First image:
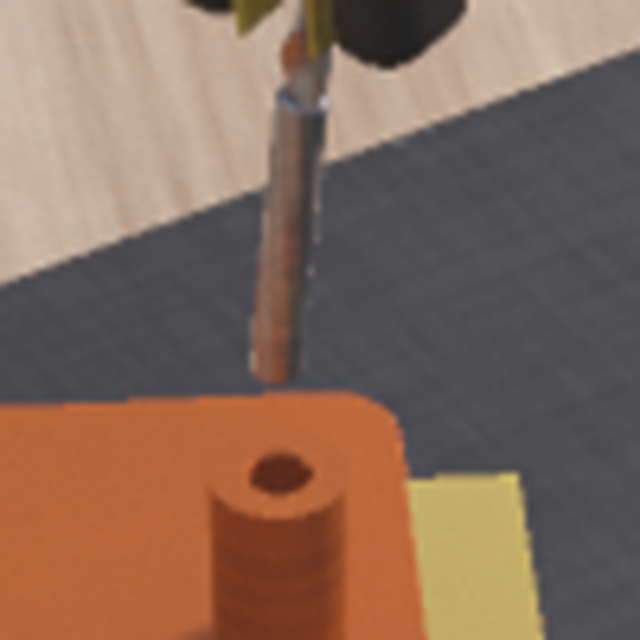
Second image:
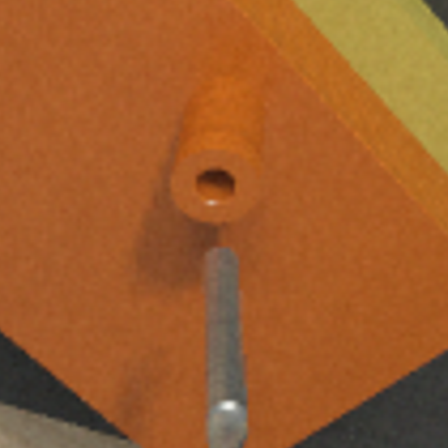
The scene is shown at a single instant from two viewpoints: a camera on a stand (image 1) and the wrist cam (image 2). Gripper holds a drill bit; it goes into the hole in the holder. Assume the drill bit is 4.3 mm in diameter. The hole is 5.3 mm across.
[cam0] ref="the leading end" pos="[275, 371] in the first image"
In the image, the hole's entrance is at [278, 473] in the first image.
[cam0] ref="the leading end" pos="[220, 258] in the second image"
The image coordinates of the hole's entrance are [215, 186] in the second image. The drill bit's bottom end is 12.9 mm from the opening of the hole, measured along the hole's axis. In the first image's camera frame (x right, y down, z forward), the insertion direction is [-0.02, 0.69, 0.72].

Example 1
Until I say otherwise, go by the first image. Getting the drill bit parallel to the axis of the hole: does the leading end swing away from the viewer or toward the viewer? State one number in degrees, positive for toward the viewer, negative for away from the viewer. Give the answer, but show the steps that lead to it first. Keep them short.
Leading end at [275, 371]
30 mm back along its center line: [304, 78]
If it were straight, that would be at [269, 67]
The difference has a component of 9.7 px toward the viewer
At about 7.46 px/mm, that's 9.7 / 7.46 = 1.3 mm
Its rear end leans asin(1.3 / 30) = 2° that way, so its leading end points away from the viewer
Answer: 2

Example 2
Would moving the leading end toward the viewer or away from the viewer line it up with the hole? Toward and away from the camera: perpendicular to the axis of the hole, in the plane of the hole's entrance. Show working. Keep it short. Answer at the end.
The first image: leading end at [275, 371], hole at [278, 473]
The second image: leading end at [220, 258], hole at [215, 186]
Let g be the gap along the axis, d the offset away from the first image's camera, and s the offset to the right in the first image
s ≈ 0.0 mm
In the first image it looks 8.3 mm out along the axis: 0.78 g + 0.63 d = 8.3
In the second image it looks 8.8 mm out along the axis: 0.56 g - 0.6 d - 0.57 s = 8.8
Solving: g = 12.8 mm, d = -2.7 mm
Answer: away

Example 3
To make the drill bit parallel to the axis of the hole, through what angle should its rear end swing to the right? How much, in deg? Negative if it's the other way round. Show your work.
Leading end at [275, 371]
30 mm back along its center line: [304, 78]
If it were straight, that would be at [269, 67]
The difference has a component of 34.2 px to the right
At about 12.73 px/mm, that's 34.2 / 12.73 = 2.7 mm
Its rear end leans asin(2.7 / 30) = 5° that way, so its leading end points to the left
Answer: -5
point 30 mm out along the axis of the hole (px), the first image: [272, 181]
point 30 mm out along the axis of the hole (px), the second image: [195, 337]
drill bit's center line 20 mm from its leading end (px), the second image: [225, 366]
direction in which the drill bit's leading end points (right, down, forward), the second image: [-0.17, -0.43, 0.89]
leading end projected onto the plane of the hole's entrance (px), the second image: [227, 200]
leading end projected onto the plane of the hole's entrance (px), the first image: [278, 493]

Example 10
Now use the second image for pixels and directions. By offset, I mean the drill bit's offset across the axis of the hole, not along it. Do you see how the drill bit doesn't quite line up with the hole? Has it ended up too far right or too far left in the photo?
It's ended up too far right.

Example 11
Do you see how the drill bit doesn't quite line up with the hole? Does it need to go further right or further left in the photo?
It needs to go further left.
